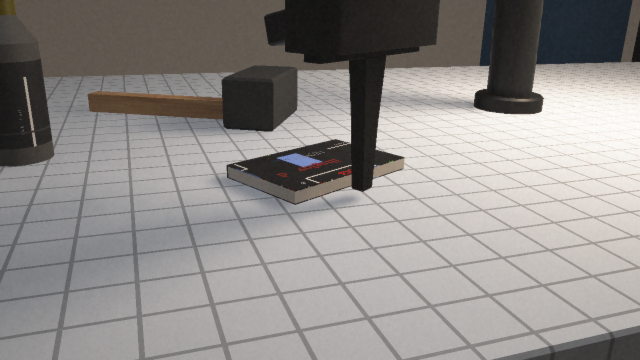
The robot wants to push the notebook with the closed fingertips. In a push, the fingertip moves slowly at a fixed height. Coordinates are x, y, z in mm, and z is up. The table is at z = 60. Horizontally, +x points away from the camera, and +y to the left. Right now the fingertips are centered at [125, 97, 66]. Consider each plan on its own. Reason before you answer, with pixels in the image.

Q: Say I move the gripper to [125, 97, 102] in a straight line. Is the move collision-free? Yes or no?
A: Path of the gripper's tip: [361, 188] to [363, 141]
Height above the table: 6 mm to 42 mm
Nothing is in the way.
Answer: Yes

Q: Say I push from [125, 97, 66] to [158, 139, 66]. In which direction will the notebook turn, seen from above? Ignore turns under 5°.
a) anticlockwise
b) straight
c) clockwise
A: Center of mass: [318, 167]
Path: [361, 188] to [307, 174]
Looking along the push, its line passes 23 mm left of the center of mass.
Pushing on the left turns it clockwise.
Answer: c

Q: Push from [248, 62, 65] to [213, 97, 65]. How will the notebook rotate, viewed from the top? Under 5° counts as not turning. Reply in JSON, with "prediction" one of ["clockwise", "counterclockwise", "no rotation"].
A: Center of mass: [318, 167]
Path: [389, 147] to [355, 157]
The line of the push goes through the center of mass.
That leaves almost no lever to turn it.
Answer: {"prediction": "no rotation"}
